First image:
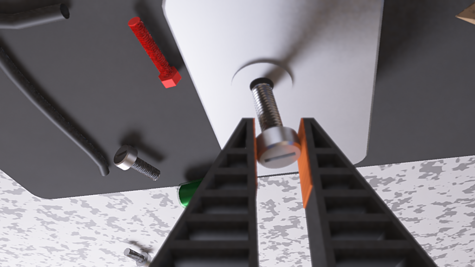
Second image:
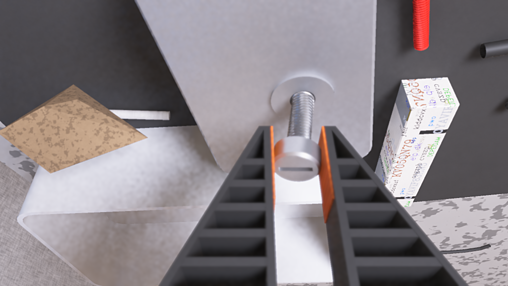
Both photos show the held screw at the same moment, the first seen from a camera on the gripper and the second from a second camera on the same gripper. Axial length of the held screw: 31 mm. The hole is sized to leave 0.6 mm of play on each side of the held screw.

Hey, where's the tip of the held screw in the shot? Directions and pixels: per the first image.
(261, 90)
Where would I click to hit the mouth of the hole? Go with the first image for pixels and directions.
(261, 86)
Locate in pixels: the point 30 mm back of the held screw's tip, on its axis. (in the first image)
(279, 155)
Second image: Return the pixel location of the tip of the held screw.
(303, 98)
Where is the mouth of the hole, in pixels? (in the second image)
(302, 100)
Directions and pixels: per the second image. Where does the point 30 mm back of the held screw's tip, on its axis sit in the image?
(295, 167)
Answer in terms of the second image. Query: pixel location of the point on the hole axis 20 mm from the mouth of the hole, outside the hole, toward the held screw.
(307, 144)
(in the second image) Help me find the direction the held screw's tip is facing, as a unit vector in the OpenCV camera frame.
[0.16, -0.76, 0.62]
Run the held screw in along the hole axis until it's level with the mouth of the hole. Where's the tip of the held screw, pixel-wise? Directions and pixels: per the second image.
(303, 97)
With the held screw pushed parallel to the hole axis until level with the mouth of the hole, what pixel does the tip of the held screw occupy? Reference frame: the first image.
(261, 89)
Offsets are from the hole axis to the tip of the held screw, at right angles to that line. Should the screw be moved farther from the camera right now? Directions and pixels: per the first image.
No
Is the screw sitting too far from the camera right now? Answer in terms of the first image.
Yes
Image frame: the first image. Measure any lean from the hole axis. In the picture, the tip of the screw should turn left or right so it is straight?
right
